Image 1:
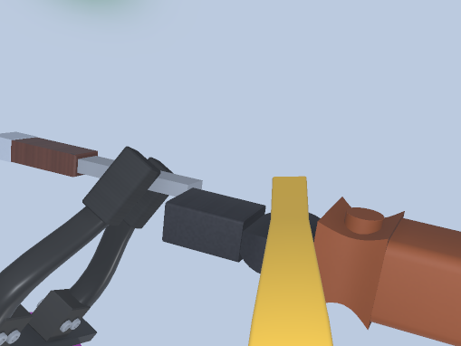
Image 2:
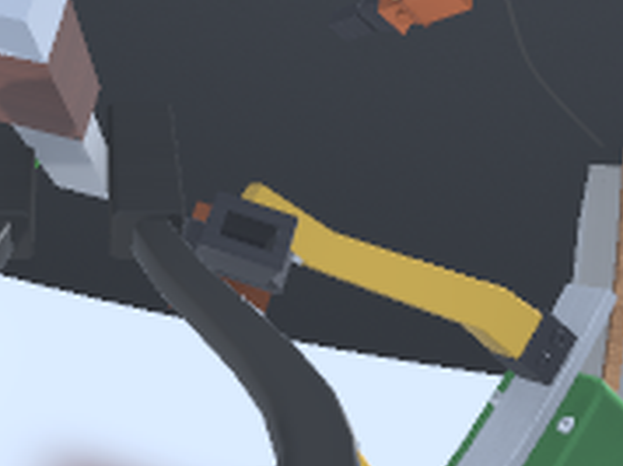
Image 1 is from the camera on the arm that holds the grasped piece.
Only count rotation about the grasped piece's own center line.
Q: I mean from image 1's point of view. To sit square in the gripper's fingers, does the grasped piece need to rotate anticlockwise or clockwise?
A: anticlockwise

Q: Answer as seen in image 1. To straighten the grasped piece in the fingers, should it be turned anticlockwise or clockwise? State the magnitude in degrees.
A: anticlockwise, 17°

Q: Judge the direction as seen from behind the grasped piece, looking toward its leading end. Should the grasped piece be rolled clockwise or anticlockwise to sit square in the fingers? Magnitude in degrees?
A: anticlockwise, 17°
